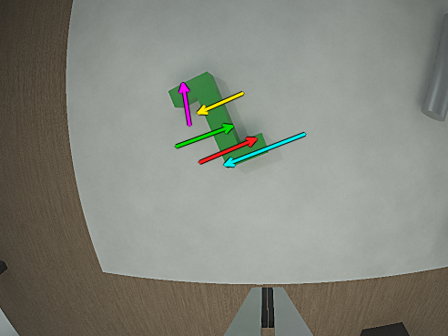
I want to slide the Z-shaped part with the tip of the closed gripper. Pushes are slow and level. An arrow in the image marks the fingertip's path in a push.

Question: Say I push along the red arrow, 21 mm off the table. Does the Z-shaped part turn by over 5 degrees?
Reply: Yes
